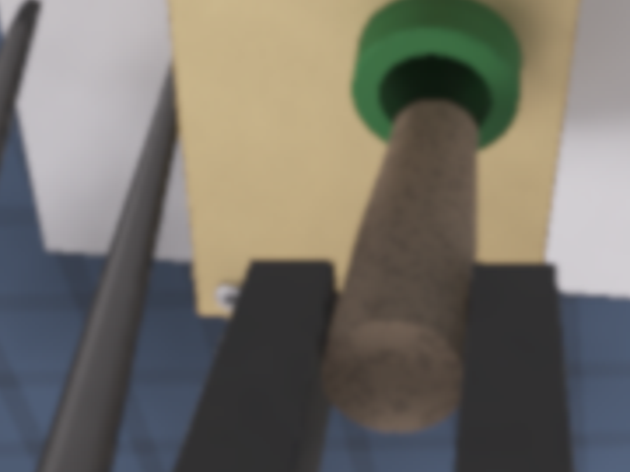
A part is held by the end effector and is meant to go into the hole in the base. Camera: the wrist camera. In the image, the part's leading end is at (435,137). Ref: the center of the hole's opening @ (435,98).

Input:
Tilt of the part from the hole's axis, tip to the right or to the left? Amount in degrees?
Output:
2° right
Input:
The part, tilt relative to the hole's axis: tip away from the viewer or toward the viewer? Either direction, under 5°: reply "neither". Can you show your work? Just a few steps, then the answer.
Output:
If it were straight, the part would be seen about 42° from end-on
It's seen about 31° from end-on
Its tail end leans 42 - 31 = 11° toward the viewer, so its tip points away from the viewer
Answer: Away
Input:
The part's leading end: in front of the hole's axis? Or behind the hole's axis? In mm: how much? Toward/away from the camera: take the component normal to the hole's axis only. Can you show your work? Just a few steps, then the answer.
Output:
Tip at (435,137), hole at (435,98)
Gap along the axis ≈ 2.6 mm
Pushed straight in, it lands at (437,123)
Its miss has a component of 24.4 px away from the viewer
Scale that way ≈ 6.54 px/mm
Offset = 24.4 / 6.54 = 3.7 mm
Answer: 3.7 mm behind
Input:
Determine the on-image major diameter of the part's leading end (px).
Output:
86
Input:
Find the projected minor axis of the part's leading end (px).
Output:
72
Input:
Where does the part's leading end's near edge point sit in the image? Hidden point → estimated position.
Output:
(440,101)
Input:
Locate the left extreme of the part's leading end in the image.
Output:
(393,131)
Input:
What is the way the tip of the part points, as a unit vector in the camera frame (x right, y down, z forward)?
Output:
[0.01, -0.55, 0.83]
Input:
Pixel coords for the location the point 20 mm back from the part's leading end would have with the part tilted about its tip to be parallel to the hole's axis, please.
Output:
(420,261)
